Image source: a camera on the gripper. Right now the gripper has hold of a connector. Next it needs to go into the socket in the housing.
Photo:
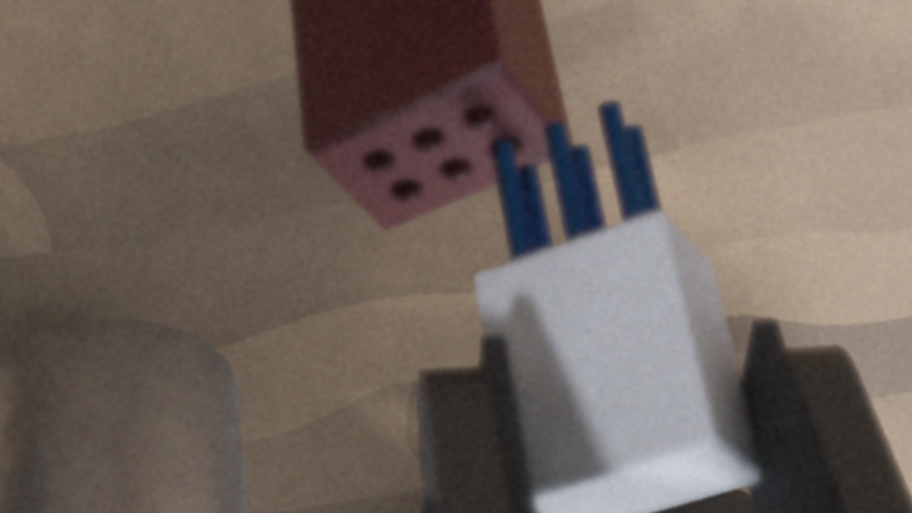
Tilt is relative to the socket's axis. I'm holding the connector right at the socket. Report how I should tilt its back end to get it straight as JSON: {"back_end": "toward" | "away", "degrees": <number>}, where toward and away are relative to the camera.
{"back_end": "toward", "degrees": 9.5}
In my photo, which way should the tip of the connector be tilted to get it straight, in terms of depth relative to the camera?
Away from the camera
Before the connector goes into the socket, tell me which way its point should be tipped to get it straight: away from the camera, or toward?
Away
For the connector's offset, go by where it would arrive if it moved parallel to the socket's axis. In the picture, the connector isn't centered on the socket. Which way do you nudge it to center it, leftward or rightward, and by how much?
Leftward, 8 mm
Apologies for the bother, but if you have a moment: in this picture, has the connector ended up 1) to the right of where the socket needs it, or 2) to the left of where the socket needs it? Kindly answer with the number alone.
1
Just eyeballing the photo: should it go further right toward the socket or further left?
It should go further left.
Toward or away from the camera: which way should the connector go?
Away from the camera
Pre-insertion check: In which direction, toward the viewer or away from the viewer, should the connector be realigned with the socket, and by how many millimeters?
Away from the viewer, 1 mm
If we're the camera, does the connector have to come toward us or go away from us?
away from us
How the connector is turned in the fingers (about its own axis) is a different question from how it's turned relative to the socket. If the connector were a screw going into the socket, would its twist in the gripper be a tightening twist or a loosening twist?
It would be a loosening twist of 30.5 degrees.
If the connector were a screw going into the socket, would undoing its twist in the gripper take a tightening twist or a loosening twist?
It would take a tightening twist of 30.5 degrees.
